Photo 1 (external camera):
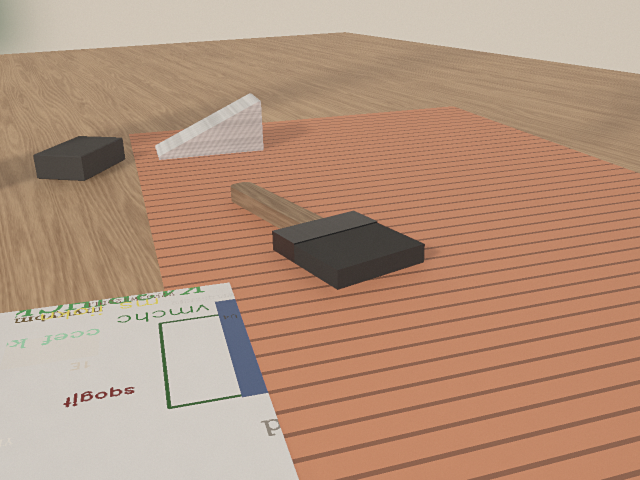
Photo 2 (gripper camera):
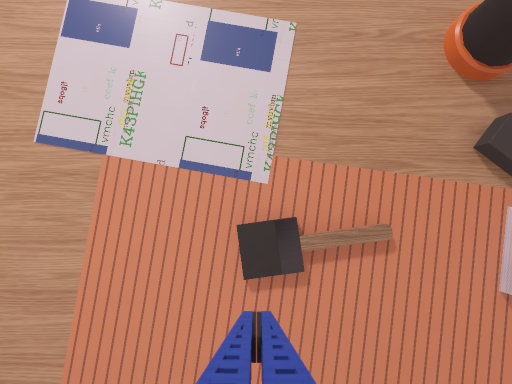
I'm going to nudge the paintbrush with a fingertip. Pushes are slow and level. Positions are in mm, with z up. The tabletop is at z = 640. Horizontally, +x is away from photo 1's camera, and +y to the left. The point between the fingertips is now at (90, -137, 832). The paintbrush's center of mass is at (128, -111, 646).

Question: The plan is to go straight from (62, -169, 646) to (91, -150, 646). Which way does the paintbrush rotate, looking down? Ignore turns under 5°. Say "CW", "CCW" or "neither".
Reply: neither
